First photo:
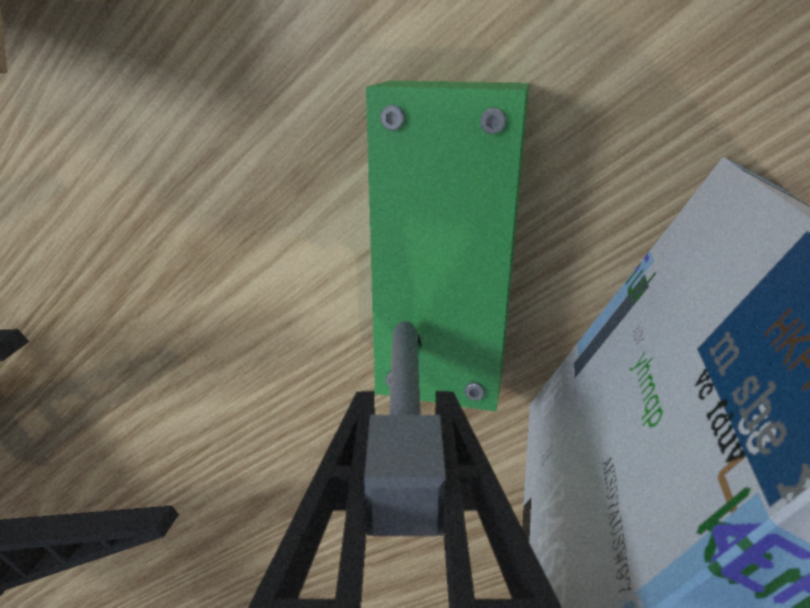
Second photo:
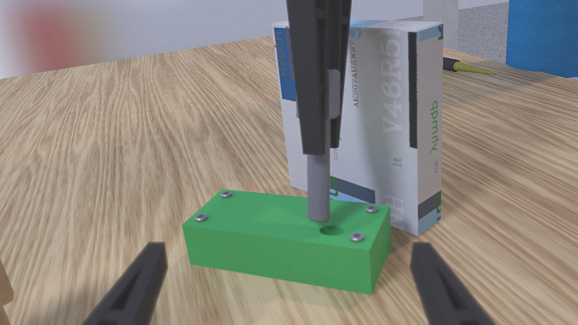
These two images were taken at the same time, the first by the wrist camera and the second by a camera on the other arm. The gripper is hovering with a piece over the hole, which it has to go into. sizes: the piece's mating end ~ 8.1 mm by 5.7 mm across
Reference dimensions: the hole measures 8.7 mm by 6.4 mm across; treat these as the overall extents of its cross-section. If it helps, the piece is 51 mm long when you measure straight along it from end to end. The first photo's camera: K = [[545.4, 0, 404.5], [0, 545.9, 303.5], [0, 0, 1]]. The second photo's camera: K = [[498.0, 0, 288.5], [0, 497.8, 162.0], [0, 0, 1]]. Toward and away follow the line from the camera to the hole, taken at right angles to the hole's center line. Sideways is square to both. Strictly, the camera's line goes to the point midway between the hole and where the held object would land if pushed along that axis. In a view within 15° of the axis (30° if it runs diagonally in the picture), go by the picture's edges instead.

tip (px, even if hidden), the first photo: [405, 335]
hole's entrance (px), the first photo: [408, 344]
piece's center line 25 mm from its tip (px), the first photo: [405, 401]
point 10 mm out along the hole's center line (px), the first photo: [398, 366]
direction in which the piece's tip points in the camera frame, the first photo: [0.00, -0.44, 0.90]
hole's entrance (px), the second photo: [331, 230]
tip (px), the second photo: [318, 219]
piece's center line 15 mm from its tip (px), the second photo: [318, 177]
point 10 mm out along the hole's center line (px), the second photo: [329, 205]
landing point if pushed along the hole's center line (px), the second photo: [319, 229]
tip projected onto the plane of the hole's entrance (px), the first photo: [408, 328]
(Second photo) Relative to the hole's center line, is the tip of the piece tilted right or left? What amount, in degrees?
5° left
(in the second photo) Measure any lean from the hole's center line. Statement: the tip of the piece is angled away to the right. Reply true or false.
false
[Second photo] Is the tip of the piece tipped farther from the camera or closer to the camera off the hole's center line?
closer
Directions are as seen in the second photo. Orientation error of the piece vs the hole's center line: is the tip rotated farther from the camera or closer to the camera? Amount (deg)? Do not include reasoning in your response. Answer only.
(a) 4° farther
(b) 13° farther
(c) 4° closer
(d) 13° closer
d
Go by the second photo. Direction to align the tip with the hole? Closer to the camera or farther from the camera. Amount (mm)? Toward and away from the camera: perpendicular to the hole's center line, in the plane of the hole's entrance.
1.6 mm closer
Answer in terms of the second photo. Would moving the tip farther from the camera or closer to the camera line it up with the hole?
closer
